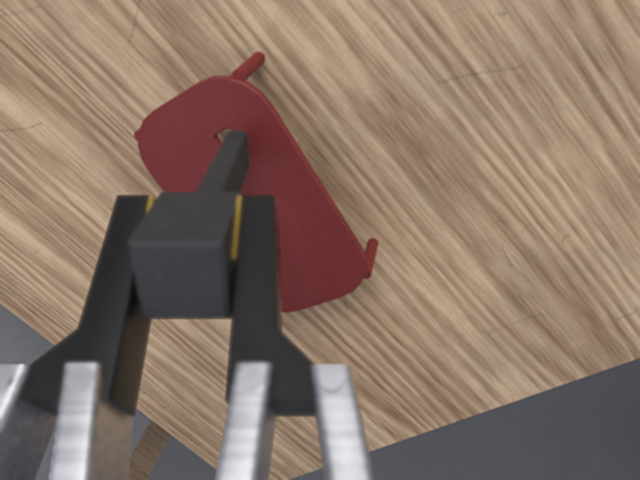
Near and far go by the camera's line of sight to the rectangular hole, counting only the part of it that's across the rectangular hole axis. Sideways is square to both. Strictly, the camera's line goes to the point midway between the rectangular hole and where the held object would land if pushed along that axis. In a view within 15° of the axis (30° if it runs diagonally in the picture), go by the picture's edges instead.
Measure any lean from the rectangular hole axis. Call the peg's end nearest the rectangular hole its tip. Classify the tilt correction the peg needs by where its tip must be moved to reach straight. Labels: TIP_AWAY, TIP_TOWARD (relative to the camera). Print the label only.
TIP_TOWARD
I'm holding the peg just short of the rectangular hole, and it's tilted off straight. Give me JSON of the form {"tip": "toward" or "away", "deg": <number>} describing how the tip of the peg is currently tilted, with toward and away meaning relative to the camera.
{"tip": "away", "deg": 13}
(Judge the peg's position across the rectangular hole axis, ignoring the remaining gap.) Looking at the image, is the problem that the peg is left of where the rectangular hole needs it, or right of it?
It's right of it.
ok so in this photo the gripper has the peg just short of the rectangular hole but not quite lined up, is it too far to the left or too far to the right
too far to the right
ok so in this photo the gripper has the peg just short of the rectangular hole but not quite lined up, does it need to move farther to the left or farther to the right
farther to the left
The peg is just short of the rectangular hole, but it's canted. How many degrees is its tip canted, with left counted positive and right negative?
+5°
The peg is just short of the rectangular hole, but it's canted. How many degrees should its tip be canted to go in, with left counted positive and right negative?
-5°
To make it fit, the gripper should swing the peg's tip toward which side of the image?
Right
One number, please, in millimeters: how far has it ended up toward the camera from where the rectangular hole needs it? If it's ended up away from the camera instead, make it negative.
+5 mm
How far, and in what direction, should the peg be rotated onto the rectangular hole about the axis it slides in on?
31 degrees counterclockwise
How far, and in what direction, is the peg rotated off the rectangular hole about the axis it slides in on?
31 degrees clockwise
